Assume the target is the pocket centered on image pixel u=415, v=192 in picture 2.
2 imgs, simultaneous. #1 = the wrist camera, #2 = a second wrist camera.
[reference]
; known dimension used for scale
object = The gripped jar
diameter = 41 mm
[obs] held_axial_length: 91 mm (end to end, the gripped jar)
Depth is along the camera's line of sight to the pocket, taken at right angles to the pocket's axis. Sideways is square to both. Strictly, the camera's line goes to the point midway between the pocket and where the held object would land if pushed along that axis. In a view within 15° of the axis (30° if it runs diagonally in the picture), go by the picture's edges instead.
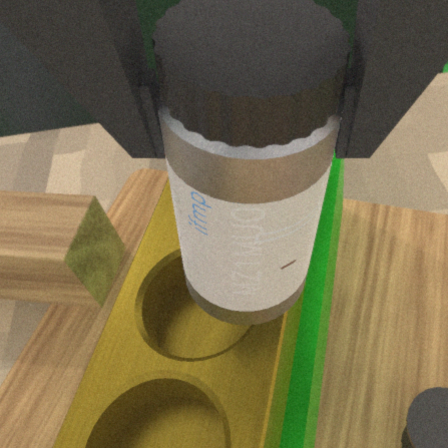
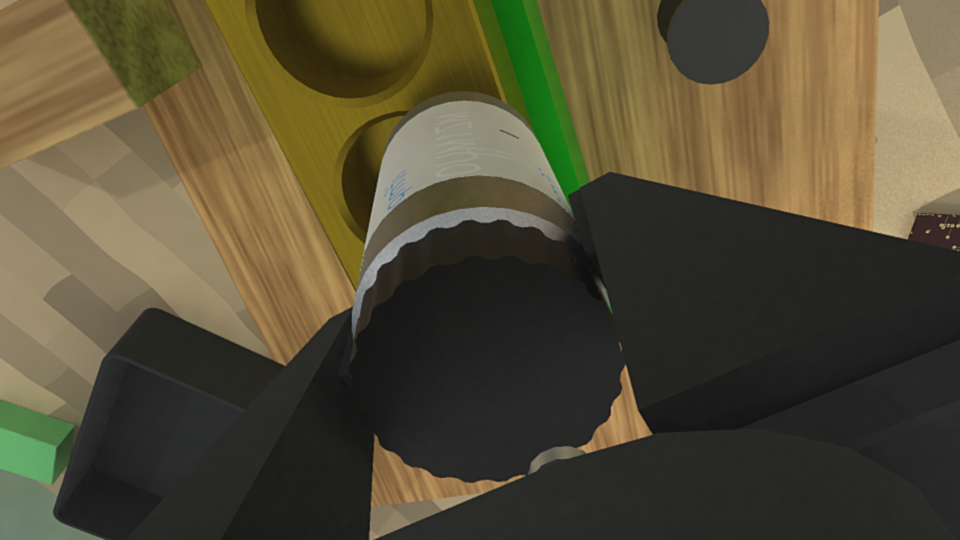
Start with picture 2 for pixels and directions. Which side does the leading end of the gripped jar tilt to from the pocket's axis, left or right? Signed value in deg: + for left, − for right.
6
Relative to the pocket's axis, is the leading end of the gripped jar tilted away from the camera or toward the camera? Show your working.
Leading end at [462, 170]
50 mm back along its center line: [472, 253]
If it were straight, that would be at [439, 269]
The difference has a component of 23.3 px toward the camera
At about 4.41 px/mm, that's 23.3 / 4.41 = 5.3 mm
Its tail end leans asin(5.3 / 50) = 6° that way, so its leading end points away from the camera
So: Away
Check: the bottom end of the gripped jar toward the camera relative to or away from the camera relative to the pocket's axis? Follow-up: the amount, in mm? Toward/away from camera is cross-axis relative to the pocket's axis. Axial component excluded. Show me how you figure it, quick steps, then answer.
Picture 2: leading end at [462, 170], pocket at [415, 192]
Picture 1: leading end at [246, 271], pocket at [199, 296]
Let g be the gap along the axis, d the offset away from picture 2's camera, and s the offset to the right in picture 2
s ≈ 10.3 mm
In picture 2 it looks -9.5 mm out along the axis: 0.44 g + 0.9 d - 0.05 s = -9.5
In picture 1 it looks 0.9 mm out along the axis: 0.51 g - 0.24 d - 0.82 s = 0.9
Solving: g = 11.1 mm, d = -15.4 mm
So: Toward, 15.4 mm
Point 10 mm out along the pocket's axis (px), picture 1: [193, 283]
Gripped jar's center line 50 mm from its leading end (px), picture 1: [248, 174]
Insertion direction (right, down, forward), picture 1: [0.09, 0.64, 0.76]
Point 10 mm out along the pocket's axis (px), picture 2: [410, 207]
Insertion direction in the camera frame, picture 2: [0.08, -0.52, 0.85]
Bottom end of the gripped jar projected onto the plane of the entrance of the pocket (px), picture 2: [466, 154]
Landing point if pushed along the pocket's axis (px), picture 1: [250, 287]
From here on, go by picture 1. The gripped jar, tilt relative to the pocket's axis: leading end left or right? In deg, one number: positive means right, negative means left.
-8
